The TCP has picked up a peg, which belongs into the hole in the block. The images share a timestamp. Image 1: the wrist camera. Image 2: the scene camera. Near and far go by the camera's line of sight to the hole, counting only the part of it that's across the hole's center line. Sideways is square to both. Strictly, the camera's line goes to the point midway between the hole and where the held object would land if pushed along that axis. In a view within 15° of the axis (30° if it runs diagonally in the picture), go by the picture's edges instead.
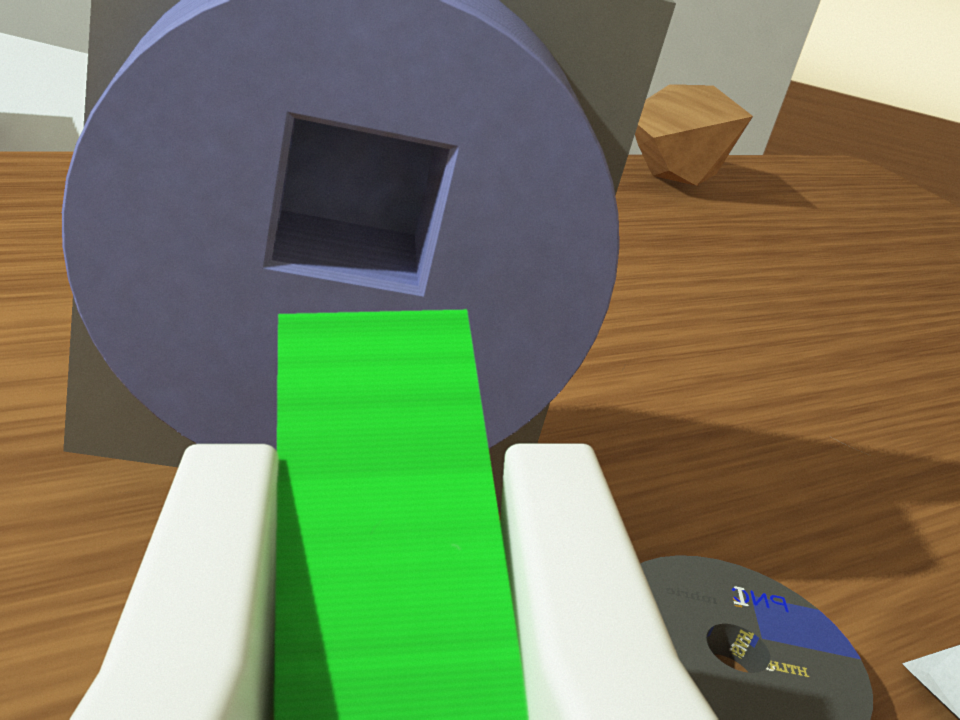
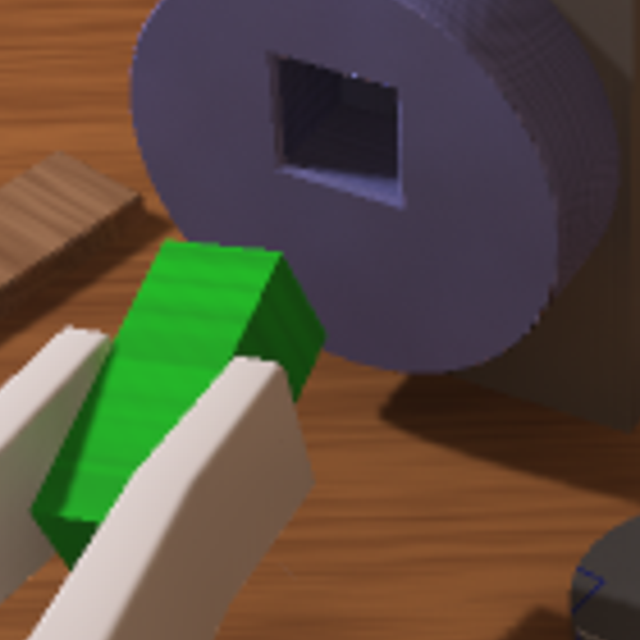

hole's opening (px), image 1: (358, 208)
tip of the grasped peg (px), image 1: (372, 374)
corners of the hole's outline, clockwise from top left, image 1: (293, 120), (450, 151), (418, 289), (270, 263)
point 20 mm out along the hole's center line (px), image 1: (356, 273)
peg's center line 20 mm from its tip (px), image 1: (382, 522)
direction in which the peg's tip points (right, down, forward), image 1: [-0.12, -0.73, 0.67]
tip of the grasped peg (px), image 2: (246, 288)
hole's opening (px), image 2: (336, 130)
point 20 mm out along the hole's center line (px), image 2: (270, 202)
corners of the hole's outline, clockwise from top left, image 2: (273, 57), (392, 92), (398, 202), (281, 166)
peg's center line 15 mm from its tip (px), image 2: (207, 368)
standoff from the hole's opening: 33.0 mm
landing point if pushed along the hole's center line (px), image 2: (356, 166)
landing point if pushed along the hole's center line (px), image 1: (374, 251)
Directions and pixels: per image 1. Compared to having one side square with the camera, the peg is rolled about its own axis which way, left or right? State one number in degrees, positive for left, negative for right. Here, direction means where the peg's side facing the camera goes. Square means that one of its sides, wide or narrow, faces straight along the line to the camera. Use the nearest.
-3
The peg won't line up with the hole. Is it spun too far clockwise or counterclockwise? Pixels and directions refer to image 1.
It's spun 10° too far counterclockwise.
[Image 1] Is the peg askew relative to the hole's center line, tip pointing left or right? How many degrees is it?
4 degrees left
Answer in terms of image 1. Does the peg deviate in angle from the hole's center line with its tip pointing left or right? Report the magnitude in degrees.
4 degrees left
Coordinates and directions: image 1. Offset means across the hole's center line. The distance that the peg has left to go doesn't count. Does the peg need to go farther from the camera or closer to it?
Closer to the camera, by 6.2 mm.
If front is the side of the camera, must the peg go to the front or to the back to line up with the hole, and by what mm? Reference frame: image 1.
To the front, 6.2 mm.
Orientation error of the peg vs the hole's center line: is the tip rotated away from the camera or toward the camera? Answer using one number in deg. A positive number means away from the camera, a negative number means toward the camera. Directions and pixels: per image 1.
-17
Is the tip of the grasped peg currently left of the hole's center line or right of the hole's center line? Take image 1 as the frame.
right
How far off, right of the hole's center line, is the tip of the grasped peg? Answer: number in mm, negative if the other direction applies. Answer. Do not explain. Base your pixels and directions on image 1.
+2.2
